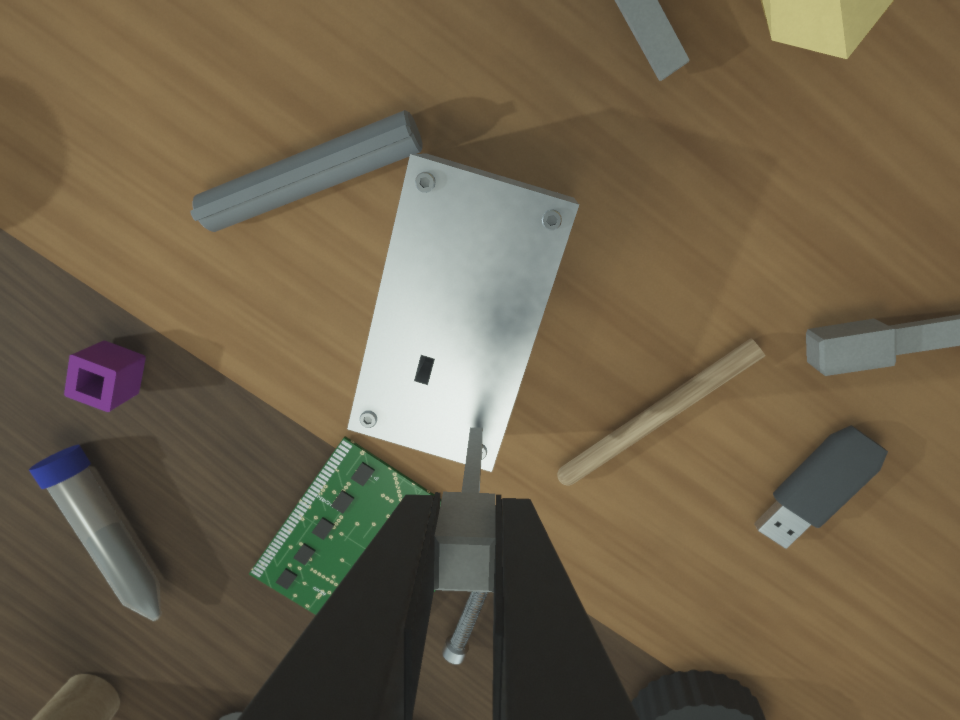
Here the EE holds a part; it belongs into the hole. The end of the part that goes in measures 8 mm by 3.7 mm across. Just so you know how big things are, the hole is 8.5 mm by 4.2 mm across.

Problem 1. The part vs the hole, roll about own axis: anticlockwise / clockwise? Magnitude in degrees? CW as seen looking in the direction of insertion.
14.6° anticlockwise

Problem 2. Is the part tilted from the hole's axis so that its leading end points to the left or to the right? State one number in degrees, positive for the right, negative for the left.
-1.5

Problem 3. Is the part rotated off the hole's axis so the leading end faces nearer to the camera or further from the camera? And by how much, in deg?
7.0° further

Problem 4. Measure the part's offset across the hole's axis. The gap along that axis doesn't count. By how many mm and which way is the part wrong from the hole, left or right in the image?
21 mm right

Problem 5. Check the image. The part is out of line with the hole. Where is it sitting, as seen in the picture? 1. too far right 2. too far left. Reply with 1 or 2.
1

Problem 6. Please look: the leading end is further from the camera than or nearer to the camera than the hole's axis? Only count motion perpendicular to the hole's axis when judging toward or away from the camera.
further

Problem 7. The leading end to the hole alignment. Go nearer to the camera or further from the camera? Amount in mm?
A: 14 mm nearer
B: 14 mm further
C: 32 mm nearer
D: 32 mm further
A
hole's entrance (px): (424, 370)
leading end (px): (476, 440)
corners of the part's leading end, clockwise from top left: (470, 426), (482, 427), (482, 453), (469, 452)
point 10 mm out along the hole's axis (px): (417, 382)
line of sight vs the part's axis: 20.4°
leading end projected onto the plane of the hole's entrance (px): (476, 436)
